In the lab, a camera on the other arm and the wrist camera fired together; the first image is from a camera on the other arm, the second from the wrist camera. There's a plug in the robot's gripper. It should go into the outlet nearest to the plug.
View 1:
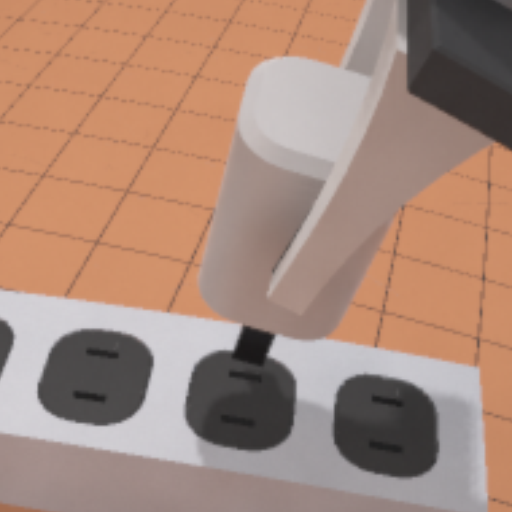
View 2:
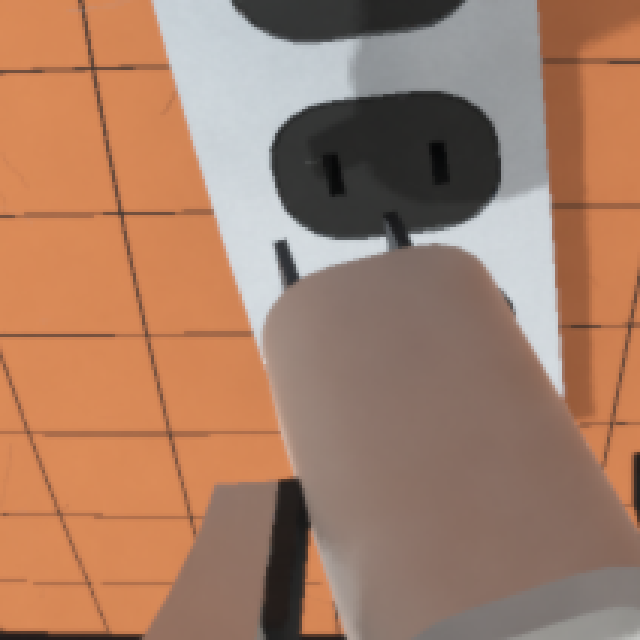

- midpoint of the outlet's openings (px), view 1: (241, 397)
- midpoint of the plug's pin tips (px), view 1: (253, 333)
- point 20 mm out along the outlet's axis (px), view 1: (253, 325)
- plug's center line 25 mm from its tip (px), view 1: (280, 262)
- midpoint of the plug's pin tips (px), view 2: (337, 247)
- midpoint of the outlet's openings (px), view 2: (386, 169)
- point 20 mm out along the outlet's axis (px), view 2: (388, 290)
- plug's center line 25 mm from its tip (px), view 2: (398, 392)
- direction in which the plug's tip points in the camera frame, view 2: [-0.35, -0.55, 0.76]
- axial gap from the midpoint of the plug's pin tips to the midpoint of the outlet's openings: 12.8 mm
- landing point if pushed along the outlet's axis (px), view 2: (339, 172)
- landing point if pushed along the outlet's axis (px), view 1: (246, 378)
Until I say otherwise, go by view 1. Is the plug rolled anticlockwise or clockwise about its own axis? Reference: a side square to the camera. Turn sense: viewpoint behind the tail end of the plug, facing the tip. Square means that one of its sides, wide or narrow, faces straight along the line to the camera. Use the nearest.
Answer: anticlockwise
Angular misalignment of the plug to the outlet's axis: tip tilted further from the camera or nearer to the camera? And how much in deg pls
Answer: further, 16°
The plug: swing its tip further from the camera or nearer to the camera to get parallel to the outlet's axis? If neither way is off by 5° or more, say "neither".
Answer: nearer
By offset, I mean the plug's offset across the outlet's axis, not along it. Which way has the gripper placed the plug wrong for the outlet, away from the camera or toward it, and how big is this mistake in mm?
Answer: Away from the camera, 5.6 mm.
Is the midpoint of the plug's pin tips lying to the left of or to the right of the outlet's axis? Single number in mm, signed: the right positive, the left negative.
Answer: +0.3
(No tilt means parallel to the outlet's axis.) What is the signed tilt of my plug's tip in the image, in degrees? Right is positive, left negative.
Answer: -6°
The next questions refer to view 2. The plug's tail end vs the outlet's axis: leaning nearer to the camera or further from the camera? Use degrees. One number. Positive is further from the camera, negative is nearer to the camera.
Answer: -9
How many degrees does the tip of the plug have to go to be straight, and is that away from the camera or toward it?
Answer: 9°, toward the camera
